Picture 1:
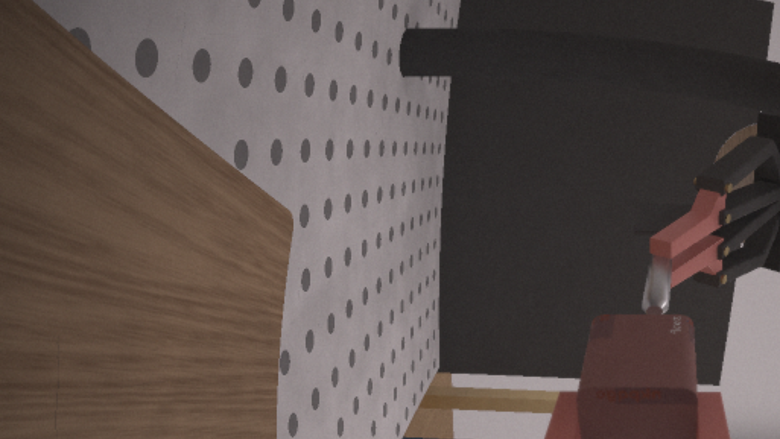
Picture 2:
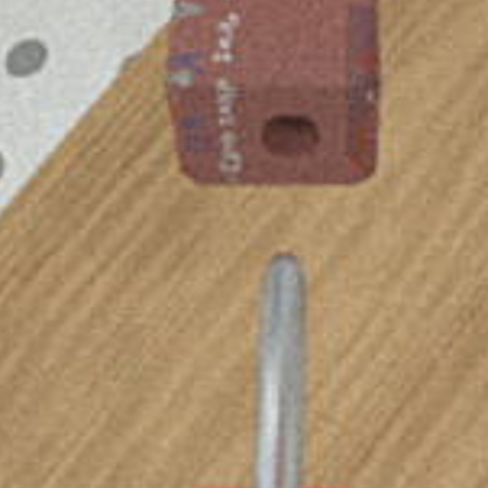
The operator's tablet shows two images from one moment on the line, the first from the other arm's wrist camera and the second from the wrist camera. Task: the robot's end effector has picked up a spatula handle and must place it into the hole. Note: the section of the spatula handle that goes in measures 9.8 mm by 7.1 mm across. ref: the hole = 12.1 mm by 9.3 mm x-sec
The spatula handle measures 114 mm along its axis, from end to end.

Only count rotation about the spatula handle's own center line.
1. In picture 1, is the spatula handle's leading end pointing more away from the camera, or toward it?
toward
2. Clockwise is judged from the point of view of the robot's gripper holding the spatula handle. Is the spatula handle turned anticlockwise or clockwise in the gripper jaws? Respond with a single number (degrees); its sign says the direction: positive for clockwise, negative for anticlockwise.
0
